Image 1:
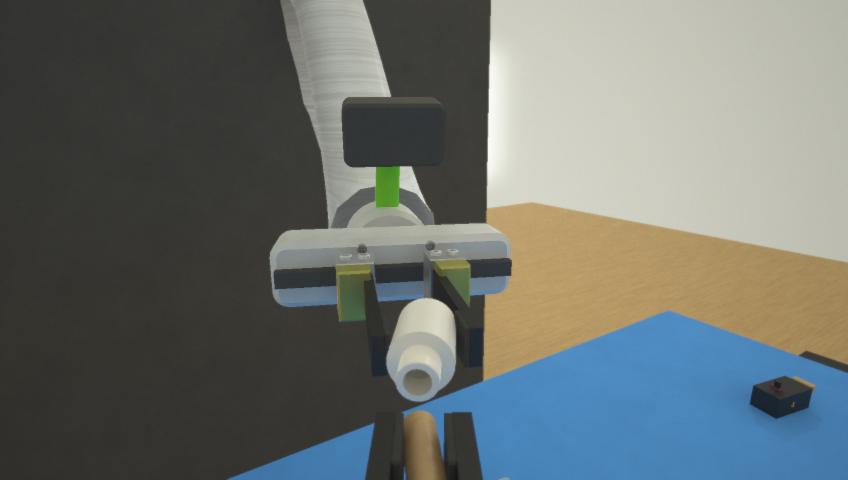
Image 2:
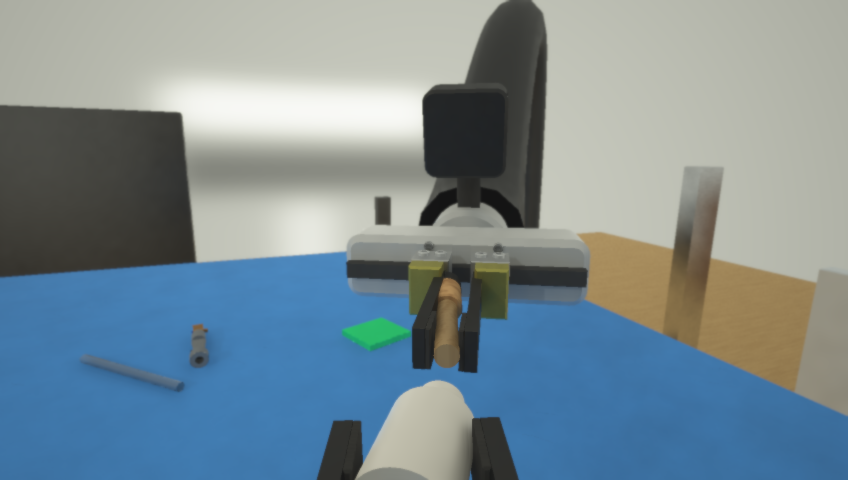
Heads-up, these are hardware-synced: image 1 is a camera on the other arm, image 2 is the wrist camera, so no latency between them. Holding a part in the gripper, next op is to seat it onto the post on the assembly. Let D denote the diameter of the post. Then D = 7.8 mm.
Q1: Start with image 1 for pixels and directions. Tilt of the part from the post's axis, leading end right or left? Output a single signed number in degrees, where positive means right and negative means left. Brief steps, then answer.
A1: Leading end at [417, 382]
30 mm back along its center line: [425, 333]
If it were straight, that would be at [410, 334]
The difference has a component of 15.5 px right
At about 2.94 px/mm, that's 15.5 / 2.94 = 5.3 mm
Its rear end leans asin(5.3 / 30) = 10° that way, so its leading end points left
=> -10

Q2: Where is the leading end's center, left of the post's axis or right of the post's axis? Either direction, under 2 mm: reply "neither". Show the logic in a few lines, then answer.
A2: Leading end at [417, 382], post at [418, 425]
Gap along the axis ≈ 20.7 mm
Pushed straight on, it lands at [425, 432]
Its miss has a component of 5.1 px right
Scale that way ≈ 4.4 px/mm
Offset = 5.1 / 4.4 = 1.2 mm
=> neither

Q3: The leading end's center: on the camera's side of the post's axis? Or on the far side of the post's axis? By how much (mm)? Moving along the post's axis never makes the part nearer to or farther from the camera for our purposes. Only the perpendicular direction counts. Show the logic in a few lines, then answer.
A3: Image 1: leading end at [417, 382], post at [418, 425]
Image 2: leading end at [441, 402], post at [446, 356]
Let g be the gap along the axis, d the offset away from image 1's camera, and s the offset to the right in image 1
s ≈ 1.2 mm
In image 1 it looks 10.8 mm out along the axis: 0.6 g - 0.8 d + 0.01 s = 10.8
In image 2 it looks 11.3 mm out along the axis: 0.46 g + 0.88 d - 0.11 s = 11.3
Solving: g = 20.8 mm, d = 2.1 mm
=> 2.1 mm to the far side
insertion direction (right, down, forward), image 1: [0.10, 0.23, -0.97]
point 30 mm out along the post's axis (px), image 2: [446, 418]
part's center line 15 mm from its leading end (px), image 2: [428, 440]
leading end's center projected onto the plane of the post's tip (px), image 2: [442, 362]

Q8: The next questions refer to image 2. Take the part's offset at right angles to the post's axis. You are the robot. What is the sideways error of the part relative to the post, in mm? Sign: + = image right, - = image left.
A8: -1.4 mm

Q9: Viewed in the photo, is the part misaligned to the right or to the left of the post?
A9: Left
